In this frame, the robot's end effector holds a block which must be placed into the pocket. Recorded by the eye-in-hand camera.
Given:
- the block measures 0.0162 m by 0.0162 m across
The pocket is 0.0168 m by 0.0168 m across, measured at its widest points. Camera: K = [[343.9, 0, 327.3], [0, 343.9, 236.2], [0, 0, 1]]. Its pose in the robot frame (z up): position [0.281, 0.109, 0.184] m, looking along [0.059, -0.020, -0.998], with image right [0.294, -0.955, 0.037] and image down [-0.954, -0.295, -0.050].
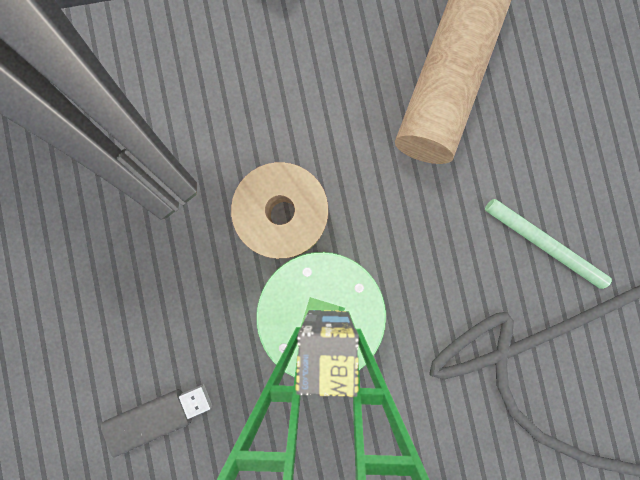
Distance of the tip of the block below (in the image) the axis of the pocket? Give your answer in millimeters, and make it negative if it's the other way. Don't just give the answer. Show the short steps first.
Tip at (328, 330), pocket at (322, 320)
Gap along the axis ≈ 16.4 mm
Pushed straight in, it lands at (326, 322)
Its miss has a component of 2.1 px down in the image
Scale that way ≈ 2.26 px/mm
Offset = 2.1 / 2.26 = 0.9 mm
Answer: 0.9
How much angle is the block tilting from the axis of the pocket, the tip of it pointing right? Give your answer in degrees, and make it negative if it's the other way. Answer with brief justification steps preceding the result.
Tip at (328, 330)
30 mm back along its center line: (327, 349)
If it were straight, that would be at (332, 352)
The difference has a component of 4.2 px left
At about 3.19 px/mm, that's 4.2 / 3.19 = 1.3 mm
Its back end leans asin(1.3 / 30) = 2° that way, so its tip points right
Answer: 2
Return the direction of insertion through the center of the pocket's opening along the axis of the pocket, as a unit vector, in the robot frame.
[0.00, 0.00, -1.00]
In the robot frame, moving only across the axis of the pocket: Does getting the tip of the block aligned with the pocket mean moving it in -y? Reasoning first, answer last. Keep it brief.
Move right ≈ -2.2 mm, along [0.29, -0.96, 0.00]
Move down in the image ≈ -0.9 mm, along [-0.96, -0.29, 0.00]
y: -2.2 × -0.96 + -0.9 × -0.29 = 2.4 mm
Answer: no
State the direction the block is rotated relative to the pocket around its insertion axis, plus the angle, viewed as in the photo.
counterclockwise, 16°
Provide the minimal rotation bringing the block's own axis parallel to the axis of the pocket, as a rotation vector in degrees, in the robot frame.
[3, -1, 0]
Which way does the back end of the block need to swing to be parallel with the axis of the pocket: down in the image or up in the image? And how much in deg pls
down, 1°
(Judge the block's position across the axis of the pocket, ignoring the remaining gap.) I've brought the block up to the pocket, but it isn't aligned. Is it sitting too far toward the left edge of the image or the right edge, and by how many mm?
The right edge, 2.2 mm
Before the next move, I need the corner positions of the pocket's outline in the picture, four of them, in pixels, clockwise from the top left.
(309, 296), (345, 307), (334, 344), (298, 333)
